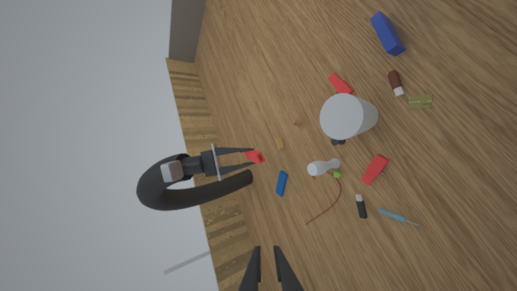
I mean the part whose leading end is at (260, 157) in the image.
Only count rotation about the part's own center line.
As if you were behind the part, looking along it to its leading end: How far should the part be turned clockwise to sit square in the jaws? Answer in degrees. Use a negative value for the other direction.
-19
